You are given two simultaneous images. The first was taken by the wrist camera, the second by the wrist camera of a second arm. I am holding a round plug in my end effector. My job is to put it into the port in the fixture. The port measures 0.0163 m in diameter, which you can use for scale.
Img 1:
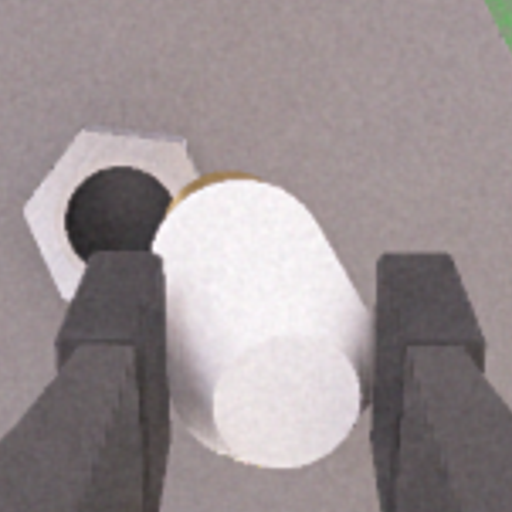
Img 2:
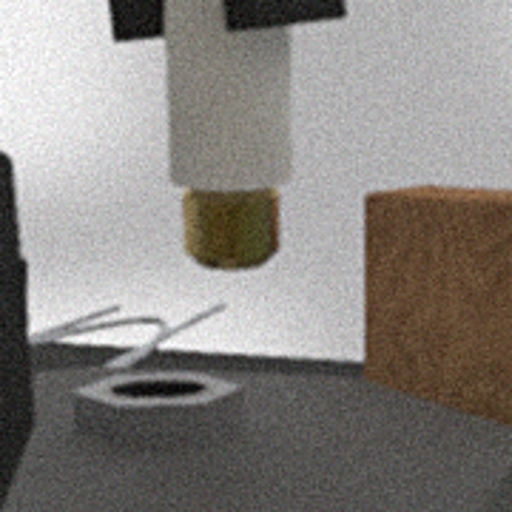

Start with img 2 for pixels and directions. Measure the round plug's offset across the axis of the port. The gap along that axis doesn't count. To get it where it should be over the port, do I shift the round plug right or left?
left
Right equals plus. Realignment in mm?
-12.5 mm
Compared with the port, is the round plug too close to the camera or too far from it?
Too close
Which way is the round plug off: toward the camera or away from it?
Toward the camera, 7.7 mm.
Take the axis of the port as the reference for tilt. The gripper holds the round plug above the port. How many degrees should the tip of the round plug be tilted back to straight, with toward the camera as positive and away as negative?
+7°
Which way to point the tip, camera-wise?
Toward the camera.
